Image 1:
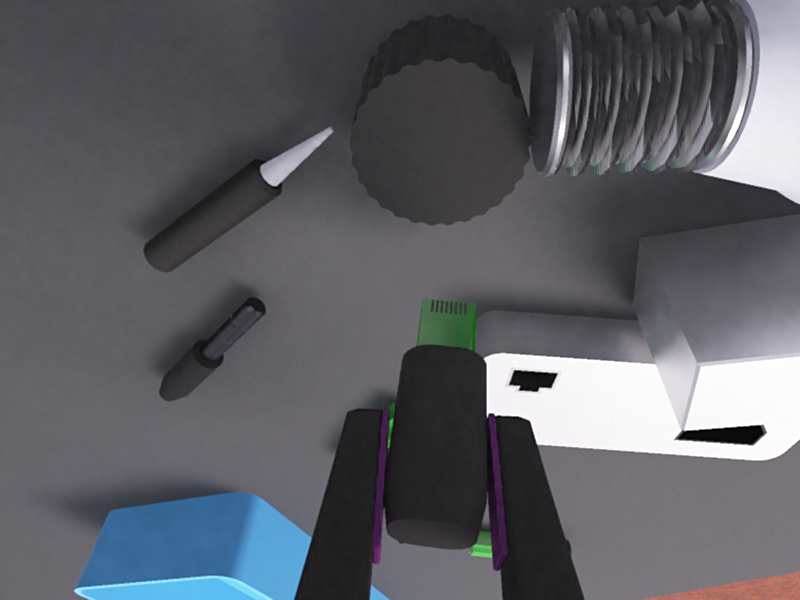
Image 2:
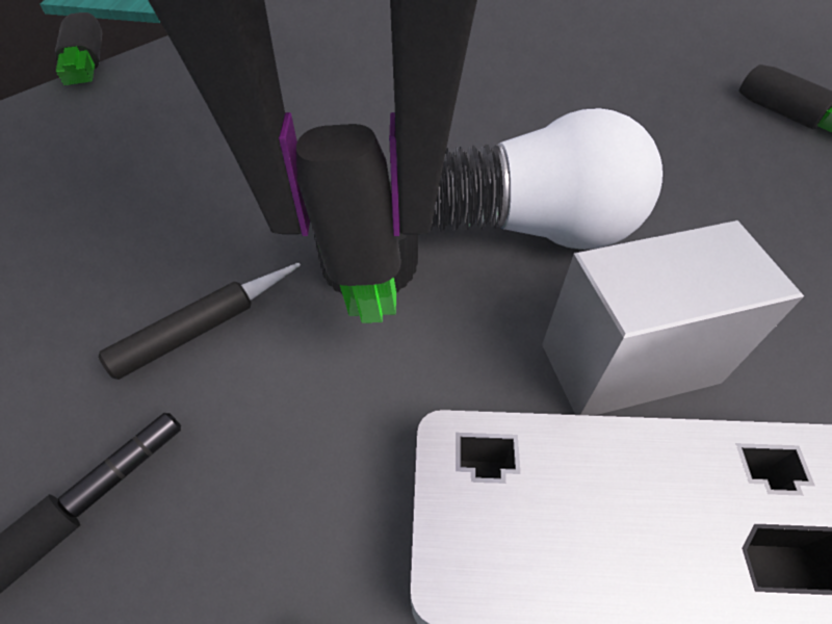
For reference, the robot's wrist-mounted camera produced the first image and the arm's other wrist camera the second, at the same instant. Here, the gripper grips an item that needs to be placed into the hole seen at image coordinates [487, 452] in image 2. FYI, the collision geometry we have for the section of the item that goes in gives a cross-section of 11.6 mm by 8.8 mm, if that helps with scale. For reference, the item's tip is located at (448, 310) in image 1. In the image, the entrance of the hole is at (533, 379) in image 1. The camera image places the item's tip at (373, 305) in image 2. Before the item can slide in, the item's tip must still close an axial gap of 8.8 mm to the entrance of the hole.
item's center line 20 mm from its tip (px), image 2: (360, 250)
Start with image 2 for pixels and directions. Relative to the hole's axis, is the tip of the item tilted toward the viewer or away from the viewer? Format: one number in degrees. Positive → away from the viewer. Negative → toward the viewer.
0.4
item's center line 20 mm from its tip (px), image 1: (442, 384)
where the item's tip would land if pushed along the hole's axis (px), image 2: (375, 325)
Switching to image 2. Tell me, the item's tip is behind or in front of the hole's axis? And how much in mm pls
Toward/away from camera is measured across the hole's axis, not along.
33.8 mm behind
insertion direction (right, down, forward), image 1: [0.05, -0.70, 0.71]
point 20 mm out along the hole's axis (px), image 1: (543, 443)
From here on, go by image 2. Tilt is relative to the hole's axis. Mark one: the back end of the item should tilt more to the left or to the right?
right
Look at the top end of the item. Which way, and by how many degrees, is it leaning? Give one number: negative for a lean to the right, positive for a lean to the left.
+4.1°
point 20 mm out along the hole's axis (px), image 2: (498, 413)
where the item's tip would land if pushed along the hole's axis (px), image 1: (447, 283)
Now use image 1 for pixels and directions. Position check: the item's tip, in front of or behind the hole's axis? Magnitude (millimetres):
39.9 mm in front
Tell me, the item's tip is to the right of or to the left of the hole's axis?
left
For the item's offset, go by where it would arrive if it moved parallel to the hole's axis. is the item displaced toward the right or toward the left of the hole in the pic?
toward the left
